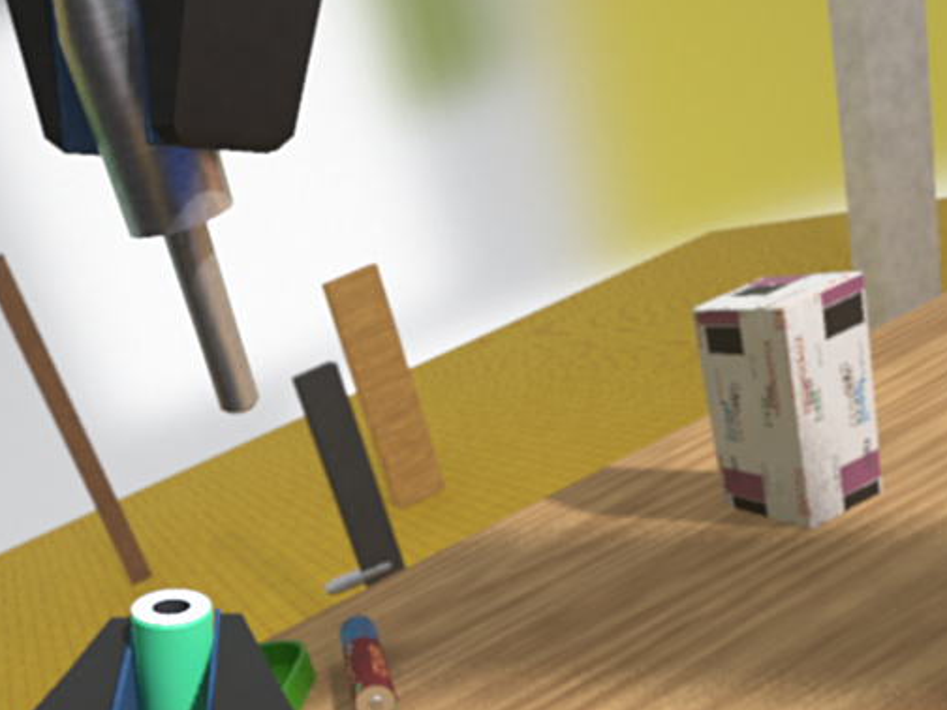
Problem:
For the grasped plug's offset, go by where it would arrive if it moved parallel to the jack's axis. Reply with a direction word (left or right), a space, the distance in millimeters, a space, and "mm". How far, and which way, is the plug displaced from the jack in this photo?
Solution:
right 8.0 mm

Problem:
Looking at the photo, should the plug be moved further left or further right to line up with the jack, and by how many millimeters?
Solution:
Further left, 8.0 mm

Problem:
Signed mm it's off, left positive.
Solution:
-8.0 mm

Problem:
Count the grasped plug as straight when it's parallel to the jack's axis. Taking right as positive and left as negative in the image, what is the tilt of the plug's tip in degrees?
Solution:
15°

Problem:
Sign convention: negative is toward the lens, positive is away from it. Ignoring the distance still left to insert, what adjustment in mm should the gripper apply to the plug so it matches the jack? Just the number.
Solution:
-1.0

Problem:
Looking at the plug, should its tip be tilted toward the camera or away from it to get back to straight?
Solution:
toward

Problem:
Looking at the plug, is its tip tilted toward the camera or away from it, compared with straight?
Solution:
away
